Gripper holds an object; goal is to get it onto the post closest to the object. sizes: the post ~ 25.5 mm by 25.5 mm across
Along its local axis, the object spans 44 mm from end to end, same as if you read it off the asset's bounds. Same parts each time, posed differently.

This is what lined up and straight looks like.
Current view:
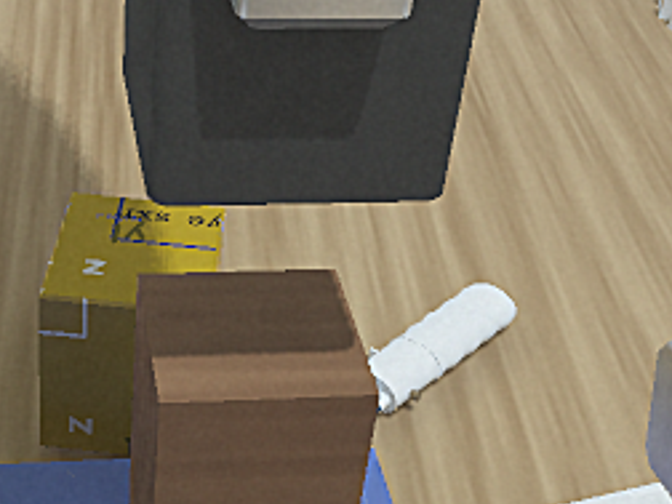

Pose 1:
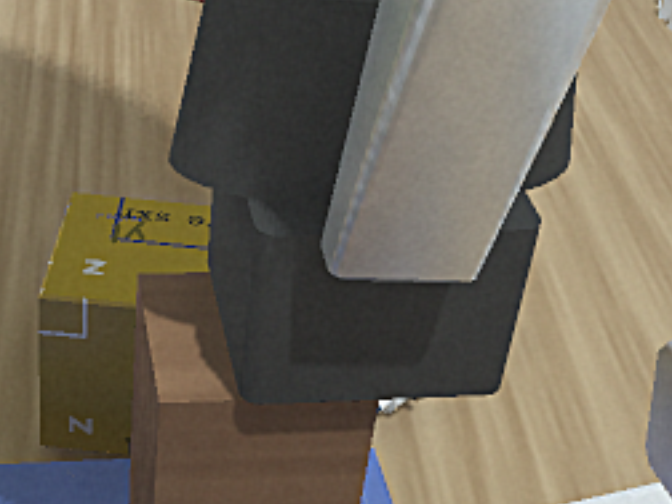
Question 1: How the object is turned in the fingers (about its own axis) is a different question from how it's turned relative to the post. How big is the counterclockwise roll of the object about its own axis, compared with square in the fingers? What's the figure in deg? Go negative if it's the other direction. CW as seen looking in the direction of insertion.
0

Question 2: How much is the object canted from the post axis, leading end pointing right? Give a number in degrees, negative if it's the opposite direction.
0

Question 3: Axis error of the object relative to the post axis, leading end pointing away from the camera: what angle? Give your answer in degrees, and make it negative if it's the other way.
0

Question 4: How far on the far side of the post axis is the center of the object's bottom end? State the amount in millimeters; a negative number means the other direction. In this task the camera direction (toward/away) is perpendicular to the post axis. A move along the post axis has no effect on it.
2.8

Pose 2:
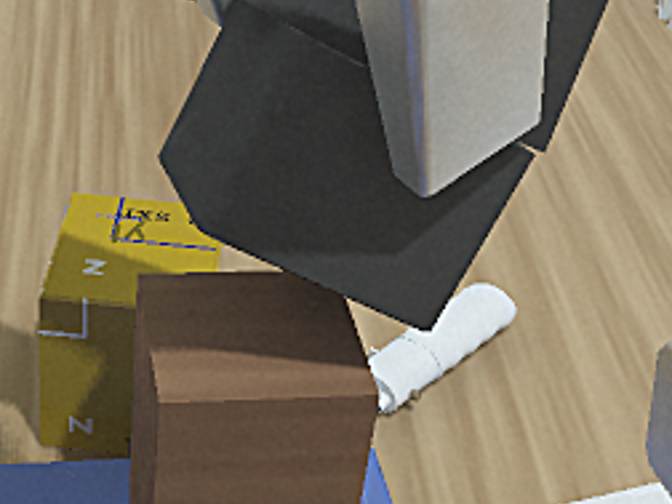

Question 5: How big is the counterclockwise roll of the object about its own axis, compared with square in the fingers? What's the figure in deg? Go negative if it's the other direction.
-27

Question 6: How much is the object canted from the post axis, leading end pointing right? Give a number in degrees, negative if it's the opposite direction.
-22

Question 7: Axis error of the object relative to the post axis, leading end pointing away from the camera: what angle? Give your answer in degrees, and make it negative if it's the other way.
-21

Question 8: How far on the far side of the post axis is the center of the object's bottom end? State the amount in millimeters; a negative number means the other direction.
4.2

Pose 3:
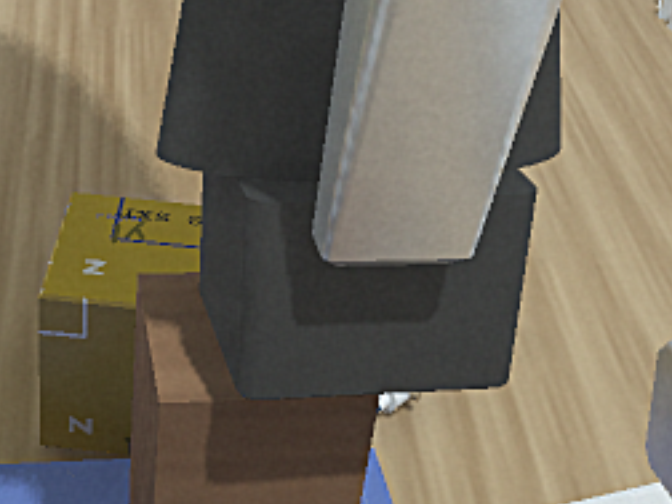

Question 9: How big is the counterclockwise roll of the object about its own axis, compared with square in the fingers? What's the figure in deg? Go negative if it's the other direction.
0

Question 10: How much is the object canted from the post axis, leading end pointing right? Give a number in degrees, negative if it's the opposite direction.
3

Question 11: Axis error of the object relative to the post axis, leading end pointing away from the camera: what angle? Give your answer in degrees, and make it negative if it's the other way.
-11

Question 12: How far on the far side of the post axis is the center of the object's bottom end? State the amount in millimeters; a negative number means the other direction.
-2.4
